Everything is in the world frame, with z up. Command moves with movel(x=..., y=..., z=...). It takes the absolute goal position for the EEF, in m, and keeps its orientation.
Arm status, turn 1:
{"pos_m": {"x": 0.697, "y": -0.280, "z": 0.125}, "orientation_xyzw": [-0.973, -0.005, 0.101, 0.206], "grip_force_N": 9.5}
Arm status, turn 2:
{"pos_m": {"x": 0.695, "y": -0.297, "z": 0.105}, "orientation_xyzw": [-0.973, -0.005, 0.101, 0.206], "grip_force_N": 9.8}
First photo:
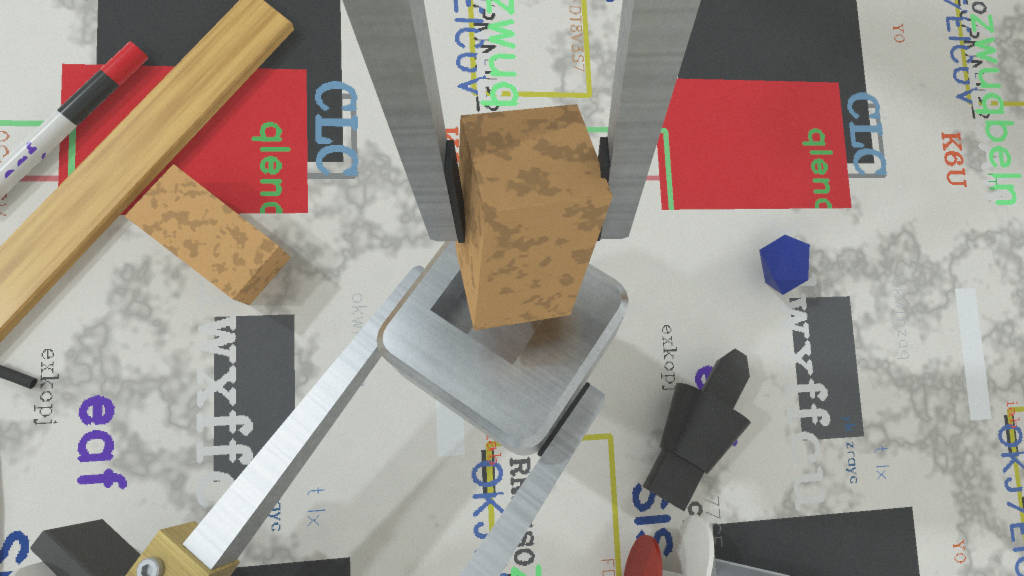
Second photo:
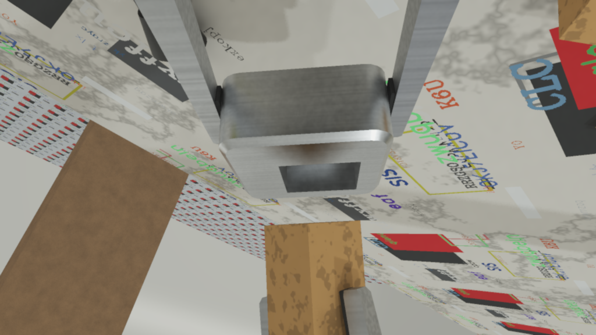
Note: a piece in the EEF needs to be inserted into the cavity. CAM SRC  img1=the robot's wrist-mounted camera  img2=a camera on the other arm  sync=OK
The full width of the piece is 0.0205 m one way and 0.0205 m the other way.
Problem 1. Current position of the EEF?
{"x": 0.695, "y": -0.297, "z": 0.105}

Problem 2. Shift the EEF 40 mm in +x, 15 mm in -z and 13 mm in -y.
movel(x=0.735, y=-0.310, z=0.090)

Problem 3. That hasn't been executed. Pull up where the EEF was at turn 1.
{"x": 0.697, "y": -0.280, "z": 0.125}
